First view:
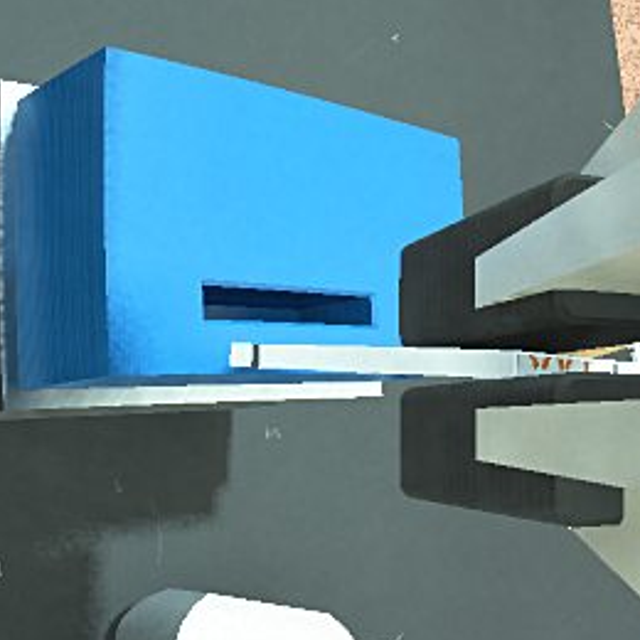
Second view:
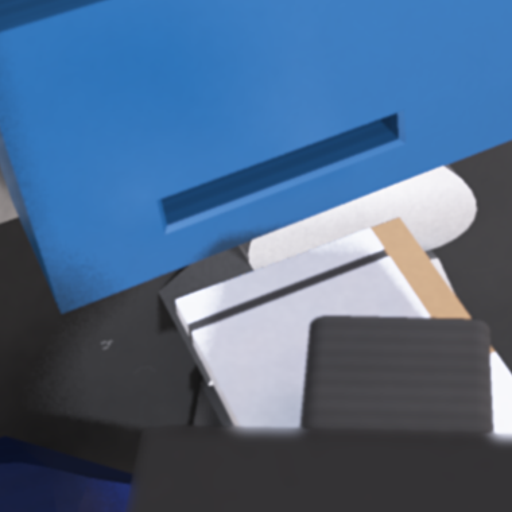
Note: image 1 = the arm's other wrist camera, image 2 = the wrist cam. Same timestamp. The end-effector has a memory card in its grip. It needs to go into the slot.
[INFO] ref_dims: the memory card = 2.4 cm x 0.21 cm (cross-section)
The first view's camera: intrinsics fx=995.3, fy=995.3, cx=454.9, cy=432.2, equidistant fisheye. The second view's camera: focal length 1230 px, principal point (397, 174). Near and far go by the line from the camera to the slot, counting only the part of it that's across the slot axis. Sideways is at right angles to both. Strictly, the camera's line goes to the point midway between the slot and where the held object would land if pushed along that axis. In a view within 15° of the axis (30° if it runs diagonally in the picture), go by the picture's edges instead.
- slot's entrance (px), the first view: (297, 306)
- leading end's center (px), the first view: (318, 360)
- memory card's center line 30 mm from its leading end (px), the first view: (573, 370)
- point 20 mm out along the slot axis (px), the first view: (441, 280)
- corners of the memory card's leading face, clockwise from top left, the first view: (229, 343), (395, 355), (394, 374), (228, 366)
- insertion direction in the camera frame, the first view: [-0.79, 0.04, 0.61]
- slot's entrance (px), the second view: (287, 170)
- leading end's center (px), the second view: (291, 262)
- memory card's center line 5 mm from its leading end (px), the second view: (313, 298)
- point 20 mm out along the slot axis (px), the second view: (380, 300)
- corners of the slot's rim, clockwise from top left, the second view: (162, 202), (399, 115), (401, 141), (168, 229)
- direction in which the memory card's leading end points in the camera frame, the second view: [-0.47, -0.65, 0.59]
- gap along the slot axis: 5.7 mm
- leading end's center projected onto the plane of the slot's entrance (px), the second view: (267, 227)
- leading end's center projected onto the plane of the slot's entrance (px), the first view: (281, 364)

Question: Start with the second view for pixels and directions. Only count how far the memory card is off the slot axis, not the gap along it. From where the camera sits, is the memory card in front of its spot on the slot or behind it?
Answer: behind

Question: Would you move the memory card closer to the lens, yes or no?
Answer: Yes

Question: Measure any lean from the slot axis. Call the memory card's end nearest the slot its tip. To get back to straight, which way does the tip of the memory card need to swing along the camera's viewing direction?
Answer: Away from the camera

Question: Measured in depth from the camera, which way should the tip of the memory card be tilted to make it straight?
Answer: Away from the camera

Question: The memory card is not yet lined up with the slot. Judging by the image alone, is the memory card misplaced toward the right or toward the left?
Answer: Toward the left

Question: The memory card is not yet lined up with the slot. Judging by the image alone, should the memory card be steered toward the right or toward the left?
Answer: Toward the right

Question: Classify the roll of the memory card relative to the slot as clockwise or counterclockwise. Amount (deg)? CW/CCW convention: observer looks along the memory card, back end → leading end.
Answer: clockwise, 2.2°

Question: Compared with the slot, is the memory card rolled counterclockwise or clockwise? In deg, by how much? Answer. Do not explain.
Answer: clockwise, 2.2°
